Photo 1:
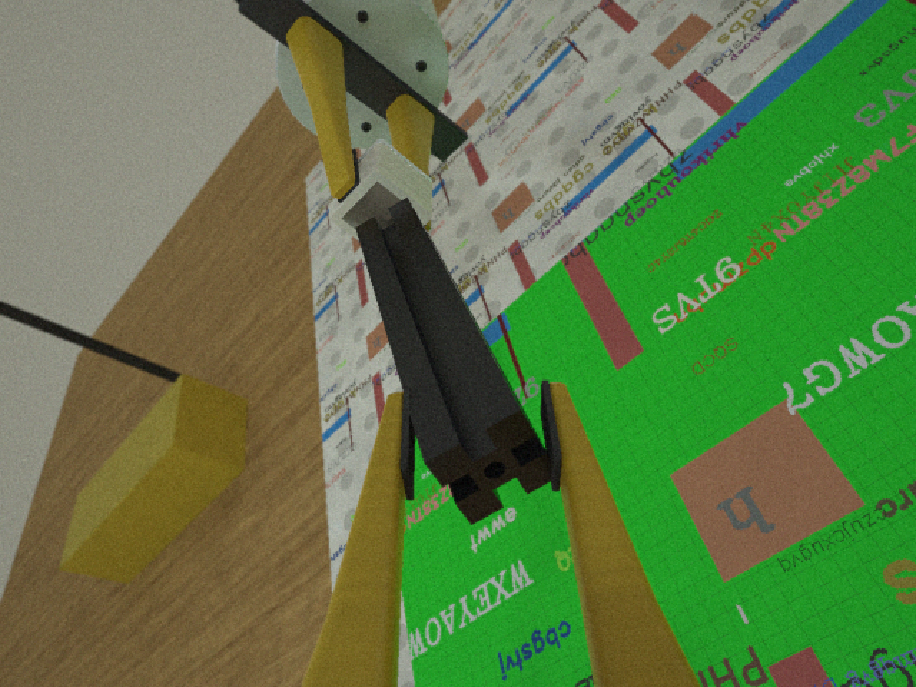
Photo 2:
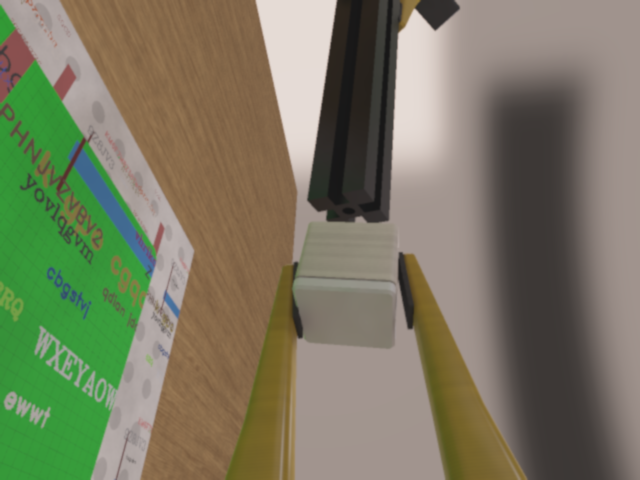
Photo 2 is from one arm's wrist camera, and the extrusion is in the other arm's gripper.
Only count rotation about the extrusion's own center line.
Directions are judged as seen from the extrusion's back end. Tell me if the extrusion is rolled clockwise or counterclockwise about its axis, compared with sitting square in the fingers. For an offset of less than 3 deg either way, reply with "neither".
counterclockwise
